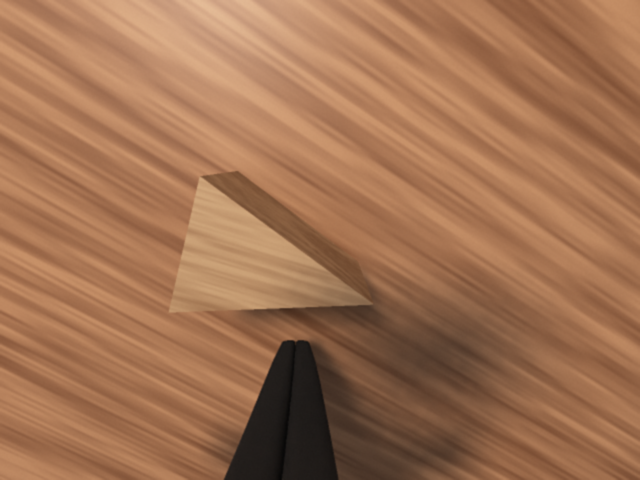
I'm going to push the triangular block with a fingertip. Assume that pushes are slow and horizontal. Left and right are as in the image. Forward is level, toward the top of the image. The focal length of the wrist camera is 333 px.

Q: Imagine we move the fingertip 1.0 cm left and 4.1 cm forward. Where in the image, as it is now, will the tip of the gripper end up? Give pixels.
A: (267, 250)

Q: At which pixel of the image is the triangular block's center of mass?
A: (261, 248)

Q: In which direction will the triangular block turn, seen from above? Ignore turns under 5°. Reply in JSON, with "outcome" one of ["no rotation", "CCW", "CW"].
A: {"outcome": "no rotation"}
